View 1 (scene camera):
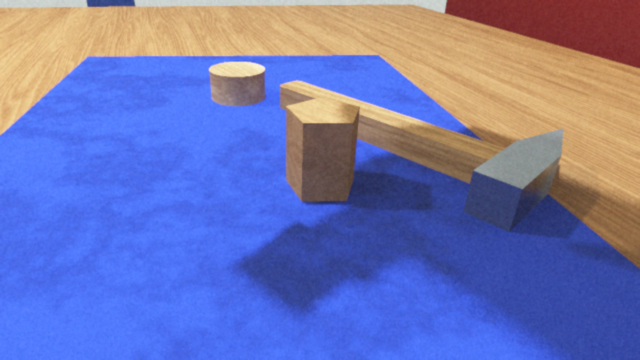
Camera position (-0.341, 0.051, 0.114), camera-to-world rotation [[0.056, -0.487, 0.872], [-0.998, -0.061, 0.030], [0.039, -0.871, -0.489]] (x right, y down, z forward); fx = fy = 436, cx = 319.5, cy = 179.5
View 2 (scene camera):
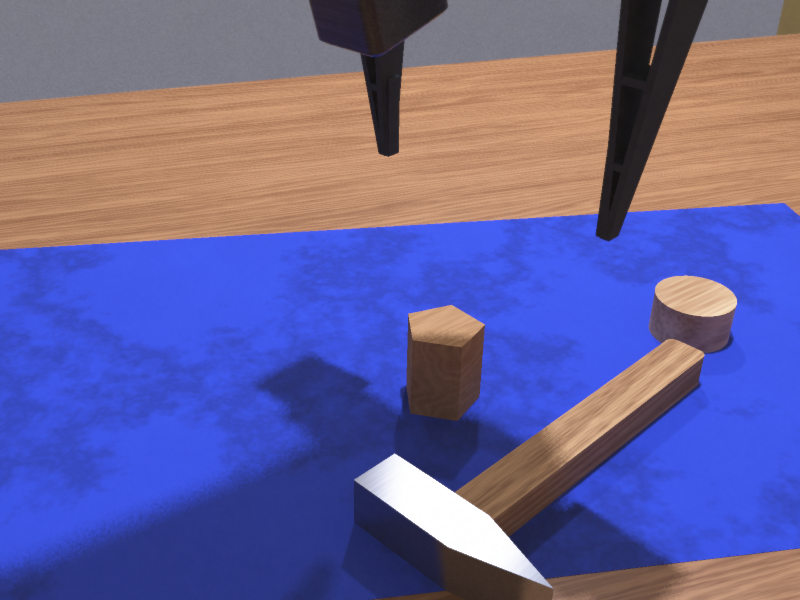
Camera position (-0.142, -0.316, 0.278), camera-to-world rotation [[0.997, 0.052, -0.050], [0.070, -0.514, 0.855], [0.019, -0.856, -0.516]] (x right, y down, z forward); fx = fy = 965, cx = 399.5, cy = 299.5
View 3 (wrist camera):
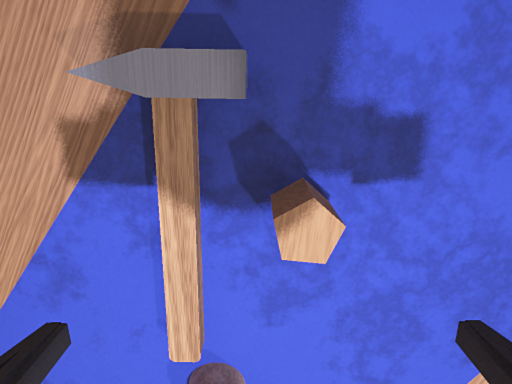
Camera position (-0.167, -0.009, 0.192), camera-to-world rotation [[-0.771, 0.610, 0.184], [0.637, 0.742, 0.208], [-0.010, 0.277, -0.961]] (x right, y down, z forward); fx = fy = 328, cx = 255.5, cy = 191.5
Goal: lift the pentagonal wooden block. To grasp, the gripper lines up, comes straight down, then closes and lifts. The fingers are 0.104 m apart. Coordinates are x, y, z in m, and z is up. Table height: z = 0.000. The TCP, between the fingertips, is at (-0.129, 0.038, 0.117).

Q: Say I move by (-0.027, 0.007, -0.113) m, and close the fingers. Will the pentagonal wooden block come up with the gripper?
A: No.

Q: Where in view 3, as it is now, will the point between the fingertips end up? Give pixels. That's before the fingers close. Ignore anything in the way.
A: (303, 183)

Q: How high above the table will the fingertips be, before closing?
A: 0.005 m
